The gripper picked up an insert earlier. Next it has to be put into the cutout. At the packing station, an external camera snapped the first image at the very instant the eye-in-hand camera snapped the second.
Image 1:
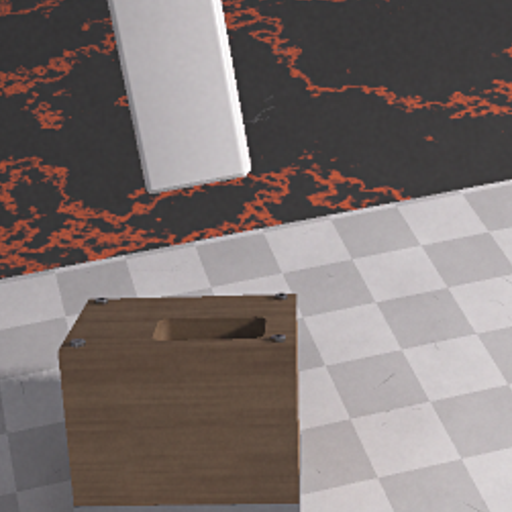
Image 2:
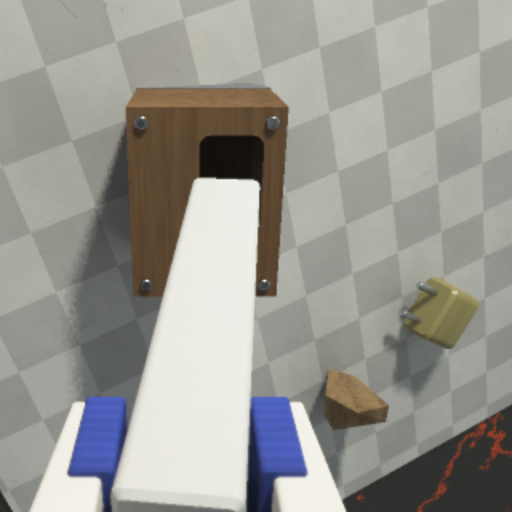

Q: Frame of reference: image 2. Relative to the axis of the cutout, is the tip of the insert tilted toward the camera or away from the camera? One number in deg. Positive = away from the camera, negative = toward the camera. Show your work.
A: Tip at (225, 226)
50 mm back along its center line: (212, 319)
If it were straight, that would be at (236, 292)
The difference has a component of 23.0 px away from the camera
At about 3.73 px/mm, that's 23.0 / 3.73 = 6.2 mm
Its back end leans asin(6.2 / 50) = 7° that way, so its tip points toward the camera
Answer: -7
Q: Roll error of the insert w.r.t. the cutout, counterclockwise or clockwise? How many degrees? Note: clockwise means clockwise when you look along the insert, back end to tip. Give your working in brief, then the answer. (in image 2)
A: Across its tip, its midline runs from (197, 225) to (253, 227)
Matched to the cutout, that would run from (197, 225) to (253, 227)
So it's rolled about 0°
Answer: 0 degrees
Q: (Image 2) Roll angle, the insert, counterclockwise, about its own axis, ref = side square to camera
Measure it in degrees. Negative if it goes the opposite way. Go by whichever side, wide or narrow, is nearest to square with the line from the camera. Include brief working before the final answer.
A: Across its tip, its midline runs from (197, 225) to (253, 227)
Square to the camera, that would run from (197, 222) to (253, 229)
So it's rolled about 6° counterclockwise
Answer: 6
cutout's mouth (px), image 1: (210, 328)
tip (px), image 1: (200, 183)
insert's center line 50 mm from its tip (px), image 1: (168, 18)
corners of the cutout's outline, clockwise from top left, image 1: (159, 318), (266, 316), (264, 338), (150, 340)
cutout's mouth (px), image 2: (230, 184)
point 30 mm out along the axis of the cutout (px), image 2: (236, 207)
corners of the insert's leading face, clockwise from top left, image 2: (197, 180), (255, 182), (251, 268), (197, 266)
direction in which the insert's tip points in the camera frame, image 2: [0.11, -0.55, 0.83]
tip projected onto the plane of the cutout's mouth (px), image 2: (218, 187)
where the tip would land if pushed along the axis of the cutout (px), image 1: (207, 324)
